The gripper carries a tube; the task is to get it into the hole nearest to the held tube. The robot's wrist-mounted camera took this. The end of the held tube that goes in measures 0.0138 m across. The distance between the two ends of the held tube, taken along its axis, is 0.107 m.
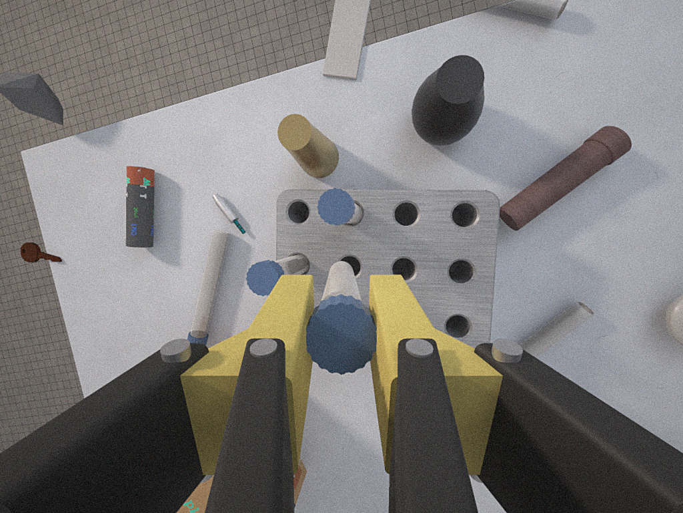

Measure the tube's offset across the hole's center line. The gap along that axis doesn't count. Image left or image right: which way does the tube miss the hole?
Image left

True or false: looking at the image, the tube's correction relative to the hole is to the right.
True

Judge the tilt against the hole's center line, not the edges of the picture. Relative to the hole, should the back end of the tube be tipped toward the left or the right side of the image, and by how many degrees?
Toward the left side, 9 degrees

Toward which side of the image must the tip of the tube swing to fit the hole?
Right
